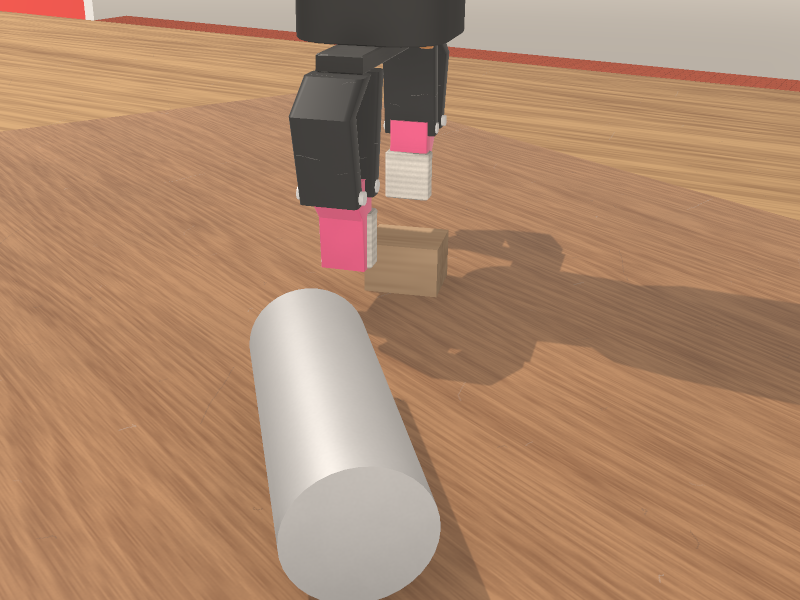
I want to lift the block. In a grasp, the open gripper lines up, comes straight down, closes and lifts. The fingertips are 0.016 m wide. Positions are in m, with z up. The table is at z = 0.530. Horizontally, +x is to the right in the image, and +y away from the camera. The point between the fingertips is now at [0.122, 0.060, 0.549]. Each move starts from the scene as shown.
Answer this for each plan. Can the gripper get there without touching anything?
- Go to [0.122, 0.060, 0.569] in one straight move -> Yes.
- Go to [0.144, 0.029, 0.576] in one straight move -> Yes.
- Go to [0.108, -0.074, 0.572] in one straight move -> No.
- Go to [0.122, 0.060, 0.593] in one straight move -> Yes.
